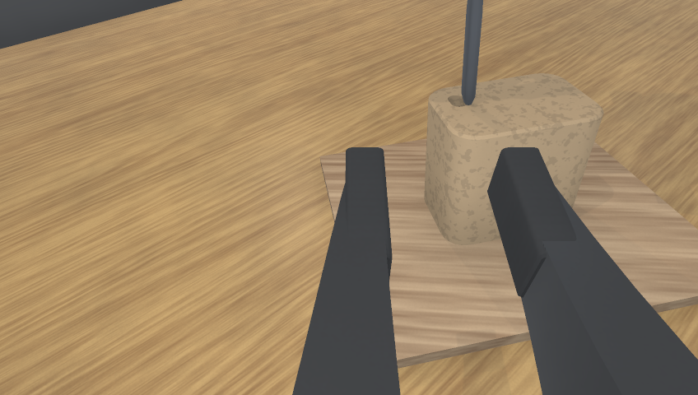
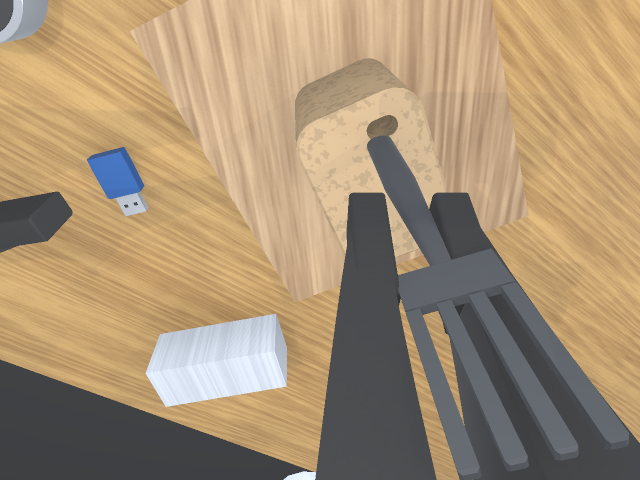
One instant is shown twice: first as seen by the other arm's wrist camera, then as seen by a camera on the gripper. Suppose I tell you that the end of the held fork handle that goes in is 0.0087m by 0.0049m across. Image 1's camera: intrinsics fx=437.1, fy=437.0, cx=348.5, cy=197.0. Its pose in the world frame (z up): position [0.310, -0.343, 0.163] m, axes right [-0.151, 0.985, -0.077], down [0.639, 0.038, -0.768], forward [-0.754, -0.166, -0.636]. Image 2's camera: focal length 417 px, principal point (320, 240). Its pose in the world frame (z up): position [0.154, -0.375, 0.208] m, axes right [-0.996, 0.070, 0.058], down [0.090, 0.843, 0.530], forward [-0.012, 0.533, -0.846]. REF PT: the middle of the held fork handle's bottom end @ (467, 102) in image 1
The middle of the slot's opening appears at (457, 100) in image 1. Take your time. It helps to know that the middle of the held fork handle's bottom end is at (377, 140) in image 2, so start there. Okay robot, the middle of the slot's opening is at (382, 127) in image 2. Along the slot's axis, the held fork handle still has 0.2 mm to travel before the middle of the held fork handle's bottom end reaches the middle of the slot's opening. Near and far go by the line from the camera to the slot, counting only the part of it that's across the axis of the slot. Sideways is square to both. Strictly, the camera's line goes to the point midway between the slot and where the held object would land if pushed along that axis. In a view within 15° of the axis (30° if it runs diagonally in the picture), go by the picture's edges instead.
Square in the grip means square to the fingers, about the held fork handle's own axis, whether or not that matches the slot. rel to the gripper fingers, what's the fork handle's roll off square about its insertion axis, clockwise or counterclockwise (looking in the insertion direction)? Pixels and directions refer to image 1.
counterclockwise
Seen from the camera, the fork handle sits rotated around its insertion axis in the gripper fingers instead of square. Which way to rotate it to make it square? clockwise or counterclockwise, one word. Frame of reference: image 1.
clockwise
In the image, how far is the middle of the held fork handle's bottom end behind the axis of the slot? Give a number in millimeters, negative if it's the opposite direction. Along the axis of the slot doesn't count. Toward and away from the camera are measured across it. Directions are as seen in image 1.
-1
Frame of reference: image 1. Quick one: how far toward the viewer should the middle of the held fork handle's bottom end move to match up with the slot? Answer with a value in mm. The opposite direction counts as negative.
-1
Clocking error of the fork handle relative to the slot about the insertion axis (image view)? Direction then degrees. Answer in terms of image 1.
CW 5 deg
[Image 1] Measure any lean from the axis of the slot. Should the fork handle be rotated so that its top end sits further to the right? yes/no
yes
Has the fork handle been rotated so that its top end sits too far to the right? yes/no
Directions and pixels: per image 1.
no
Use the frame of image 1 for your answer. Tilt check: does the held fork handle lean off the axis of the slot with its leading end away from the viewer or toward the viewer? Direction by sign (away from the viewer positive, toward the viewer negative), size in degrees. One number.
1
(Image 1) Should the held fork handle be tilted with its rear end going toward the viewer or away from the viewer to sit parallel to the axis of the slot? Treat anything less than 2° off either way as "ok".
ok
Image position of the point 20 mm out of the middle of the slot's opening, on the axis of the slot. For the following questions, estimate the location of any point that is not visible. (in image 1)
(461, 57)
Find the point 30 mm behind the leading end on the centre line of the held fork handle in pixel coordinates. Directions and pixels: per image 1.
(472, 35)
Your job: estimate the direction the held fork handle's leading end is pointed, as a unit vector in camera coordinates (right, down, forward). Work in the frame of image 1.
[0.11, 0.76, 0.64]
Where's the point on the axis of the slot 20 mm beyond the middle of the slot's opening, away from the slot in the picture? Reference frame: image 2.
(394, 147)
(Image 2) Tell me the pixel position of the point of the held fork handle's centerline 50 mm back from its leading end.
(409, 201)
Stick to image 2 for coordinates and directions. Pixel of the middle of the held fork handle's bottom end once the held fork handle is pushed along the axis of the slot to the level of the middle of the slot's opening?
(377, 140)
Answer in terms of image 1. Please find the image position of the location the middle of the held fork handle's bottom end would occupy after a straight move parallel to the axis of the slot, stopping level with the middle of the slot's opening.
(467, 102)
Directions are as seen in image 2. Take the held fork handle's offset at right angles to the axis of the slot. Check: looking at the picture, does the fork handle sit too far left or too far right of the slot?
Too far left
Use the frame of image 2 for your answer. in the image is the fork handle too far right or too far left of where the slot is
too far left
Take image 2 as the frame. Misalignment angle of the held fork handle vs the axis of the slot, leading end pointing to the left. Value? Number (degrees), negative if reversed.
0
